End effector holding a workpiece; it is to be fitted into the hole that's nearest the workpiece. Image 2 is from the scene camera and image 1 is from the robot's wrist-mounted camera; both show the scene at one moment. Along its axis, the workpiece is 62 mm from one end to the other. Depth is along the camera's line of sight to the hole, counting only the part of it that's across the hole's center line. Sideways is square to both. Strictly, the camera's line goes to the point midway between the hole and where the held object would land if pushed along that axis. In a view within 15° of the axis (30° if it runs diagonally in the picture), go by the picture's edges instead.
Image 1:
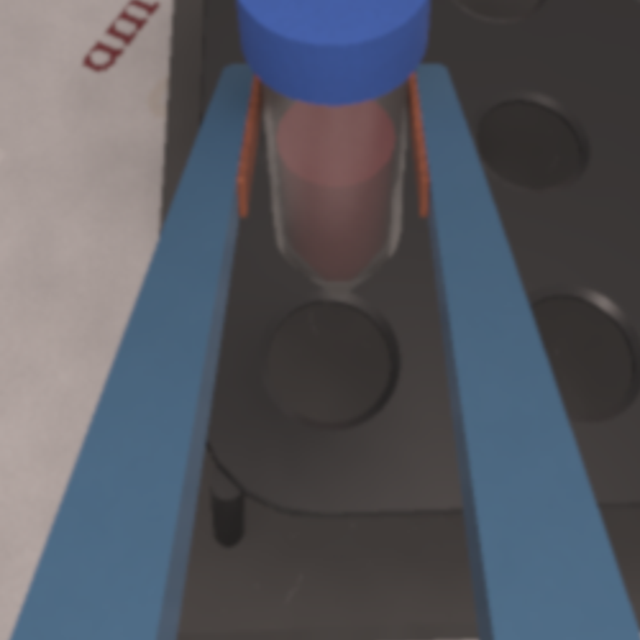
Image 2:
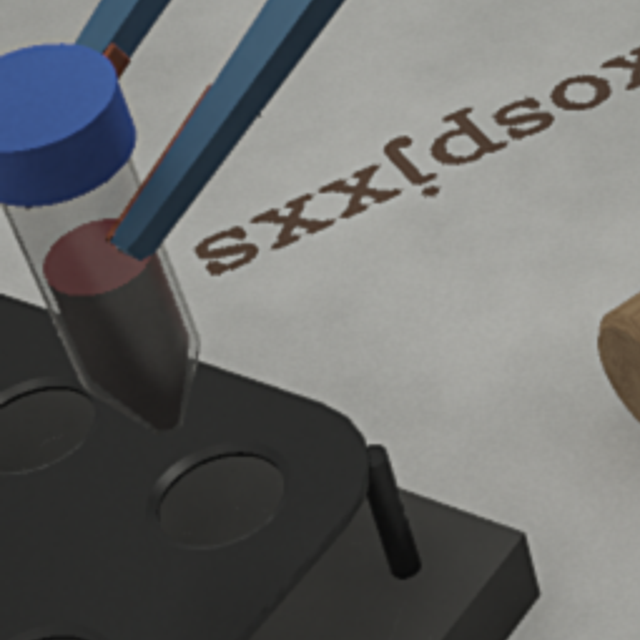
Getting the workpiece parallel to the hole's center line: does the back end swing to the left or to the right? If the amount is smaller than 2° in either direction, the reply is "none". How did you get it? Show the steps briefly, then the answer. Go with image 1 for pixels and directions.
Tip at [338, 281]
50 mm back along its center line: [334, 49]
If it were straight, that would be at [371, 71]
The difference has a component of 40.6 px to the left
At about 9.32 px/mm, that's 40.6 / 9.32 = 4.4 mm
Its back end leans asin(4.4 / 50) = 5° that way, so its tip points to the right
Answer: Right
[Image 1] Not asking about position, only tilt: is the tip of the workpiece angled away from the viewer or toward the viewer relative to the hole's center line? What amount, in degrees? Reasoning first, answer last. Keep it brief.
Tip at [338, 281]
50 mm back along its center line: [334, 49]
If it were straight, that would be at [371, 71]
The difference has a component of 17.0 px away from the viewer
At about 7.42 px/mm, that's 17.0 / 7.42 = 2.3 mm
Its back end leans asin(2.3 / 50) = 3° that way, so its tip points toward the viewer
Answer: Toward, 3°
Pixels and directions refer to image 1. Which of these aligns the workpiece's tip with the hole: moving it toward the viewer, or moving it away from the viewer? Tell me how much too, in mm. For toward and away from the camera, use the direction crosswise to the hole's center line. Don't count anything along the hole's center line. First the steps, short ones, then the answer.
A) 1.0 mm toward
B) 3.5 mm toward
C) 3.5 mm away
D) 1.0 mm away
Image 1: tip at [338, 281], hole at [329, 356]
Image 2: tip at [167, 424], hole at [219, 494]
Let g be the gap along the axis, d the offset away from image 1's camera, and s the offset to the right in image 1
s ≈ -0.5 mm
In image 1 it looks 10.0 mm out along the axis: 0.38 g + 0.93 d = 10.0
In image 2 it looks 11.8 mm out along the axis: 0.73 g - 0.27 d + 0.62 s = 11.8
Solving: g = 17.9 mm, d = 3.5 mm
Answer: B
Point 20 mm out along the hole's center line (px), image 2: [182, 398]
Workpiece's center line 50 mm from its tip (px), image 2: [61, 167]
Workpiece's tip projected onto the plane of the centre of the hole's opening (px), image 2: [201, 510]
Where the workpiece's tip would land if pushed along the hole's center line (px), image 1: [330, 333]
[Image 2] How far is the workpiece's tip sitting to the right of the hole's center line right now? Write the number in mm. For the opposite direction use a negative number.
-3.1
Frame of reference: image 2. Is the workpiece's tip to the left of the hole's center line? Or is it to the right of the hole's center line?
Left
